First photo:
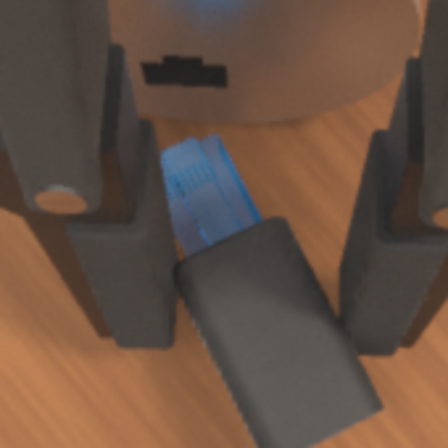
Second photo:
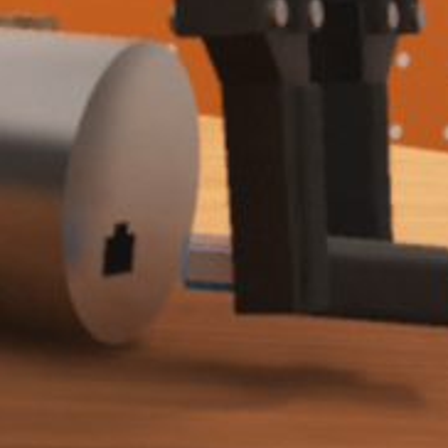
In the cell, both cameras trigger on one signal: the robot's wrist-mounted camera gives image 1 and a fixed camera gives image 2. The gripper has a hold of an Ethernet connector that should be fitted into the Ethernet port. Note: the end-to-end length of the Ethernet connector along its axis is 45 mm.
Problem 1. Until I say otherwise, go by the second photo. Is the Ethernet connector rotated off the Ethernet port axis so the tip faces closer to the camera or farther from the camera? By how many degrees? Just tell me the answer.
closer, 28°

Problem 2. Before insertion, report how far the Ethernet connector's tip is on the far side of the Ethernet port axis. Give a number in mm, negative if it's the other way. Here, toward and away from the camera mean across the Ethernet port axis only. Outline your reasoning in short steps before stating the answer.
The second photo: tip at x=183, y=265, Ethernet port at x=118, y=254
The first photo: tip at x=180, y=157, Ethernet port at x=185, y=75
Let g be the gap along the axis, d the offset away from the second photo's camera, and s the offset downward in the second photo
s ≈ 0.2 mm
In the second photo it looks 11.2 mm out along the axis: 0.9 g + 0.43 d = 11.2
In the first photo it looks -0.1 mm across the axis (right is positive): 1.0 d - 0.05 s = -0.1
Solving: g = 12.5 mm, d = -0.1 mm
=> -0.1

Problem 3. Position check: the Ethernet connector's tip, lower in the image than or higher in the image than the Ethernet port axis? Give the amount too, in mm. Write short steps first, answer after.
Tip at x=183, y=265, Ethernet port at x=118, y=254
Gap along the axis ≈ 12.4 mm
Pushed straight in, it lands at x=118, y=255
Its miss has a component of 0.9 px down in the image
Scale that way ≈ 5.62 px/mm
Offset = 0.9 / 5.62 = 0.2 mm
=> lower, 0.2 mm

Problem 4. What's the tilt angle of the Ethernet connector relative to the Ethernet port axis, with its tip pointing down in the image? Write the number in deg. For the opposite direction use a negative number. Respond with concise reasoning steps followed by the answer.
Tip at x=183, y=265
30 mm back along its center line: x=360, y=279
If it were straight, that would be at x=350, y=289
The difference has a component of 11.5 px up in the image
At about 5.9 px/mm, that's 11.5 / 5.9 = 1.9 mm
Its rear end leans asin(1.9 / 30) = 4° that way, so its tip points down in the image
=> 4
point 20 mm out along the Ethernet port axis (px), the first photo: x=178, y=208
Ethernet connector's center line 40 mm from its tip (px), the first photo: x=309, y=408
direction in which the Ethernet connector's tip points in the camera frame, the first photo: [-0.45, -0.88, 0.13]
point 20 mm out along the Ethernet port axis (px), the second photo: x=224, y=270
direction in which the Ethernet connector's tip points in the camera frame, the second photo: [-0.99, -0.08, 0.14]
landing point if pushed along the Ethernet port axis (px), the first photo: x=184, y=75
